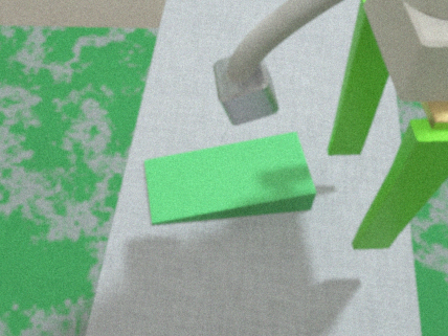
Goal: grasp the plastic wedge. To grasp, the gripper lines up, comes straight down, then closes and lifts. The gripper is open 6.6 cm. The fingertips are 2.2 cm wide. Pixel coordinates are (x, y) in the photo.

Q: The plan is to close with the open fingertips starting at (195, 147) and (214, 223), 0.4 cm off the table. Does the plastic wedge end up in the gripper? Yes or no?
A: Yes
